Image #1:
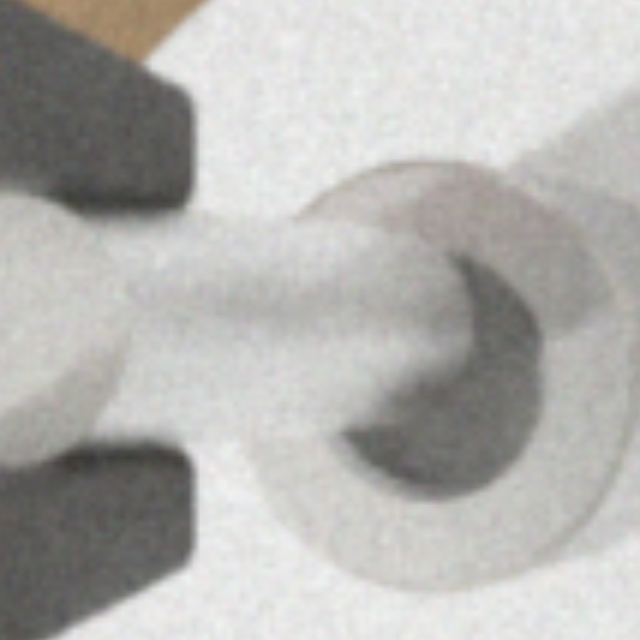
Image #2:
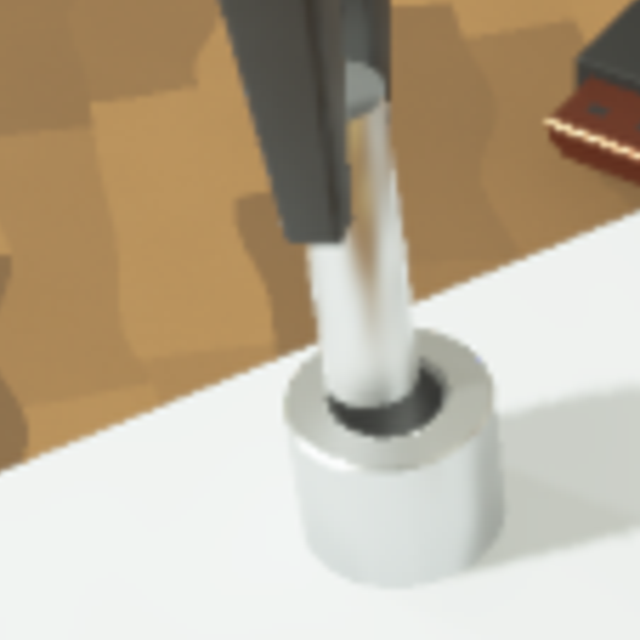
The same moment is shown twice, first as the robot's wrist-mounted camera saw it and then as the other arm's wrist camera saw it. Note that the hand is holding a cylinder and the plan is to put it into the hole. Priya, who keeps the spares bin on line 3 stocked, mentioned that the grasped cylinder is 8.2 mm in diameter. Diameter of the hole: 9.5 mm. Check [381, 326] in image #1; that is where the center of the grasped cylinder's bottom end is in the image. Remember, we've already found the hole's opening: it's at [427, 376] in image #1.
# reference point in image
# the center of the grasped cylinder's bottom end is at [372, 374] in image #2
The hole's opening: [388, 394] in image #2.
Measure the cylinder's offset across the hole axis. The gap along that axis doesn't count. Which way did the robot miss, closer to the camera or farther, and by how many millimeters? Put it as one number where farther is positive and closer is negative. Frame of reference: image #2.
+3 mm

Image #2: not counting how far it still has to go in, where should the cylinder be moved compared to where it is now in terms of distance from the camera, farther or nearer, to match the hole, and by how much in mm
nearer, 3 mm

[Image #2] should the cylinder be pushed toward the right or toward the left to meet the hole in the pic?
toward the right

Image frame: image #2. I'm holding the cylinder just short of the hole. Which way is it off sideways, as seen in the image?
Left.
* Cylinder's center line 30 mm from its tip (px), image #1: [30, 329]
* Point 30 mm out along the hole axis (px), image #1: [92, 393]
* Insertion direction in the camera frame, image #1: [0.26, 0.00, 0.97]
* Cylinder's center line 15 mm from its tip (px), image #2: [354, 245]
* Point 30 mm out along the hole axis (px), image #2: [353, 125]
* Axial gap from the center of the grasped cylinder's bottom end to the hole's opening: 0 mm
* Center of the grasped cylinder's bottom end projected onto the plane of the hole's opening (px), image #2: [372, 376]
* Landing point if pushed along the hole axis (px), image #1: [382, 326]
